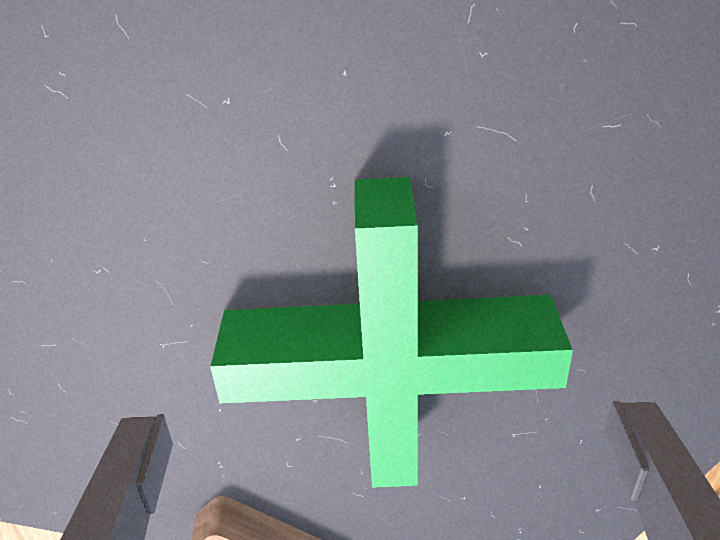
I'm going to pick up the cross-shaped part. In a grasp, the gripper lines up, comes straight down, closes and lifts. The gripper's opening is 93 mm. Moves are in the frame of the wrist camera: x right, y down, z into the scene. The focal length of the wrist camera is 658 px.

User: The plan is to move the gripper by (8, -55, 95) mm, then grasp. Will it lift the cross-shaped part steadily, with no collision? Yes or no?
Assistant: Yes
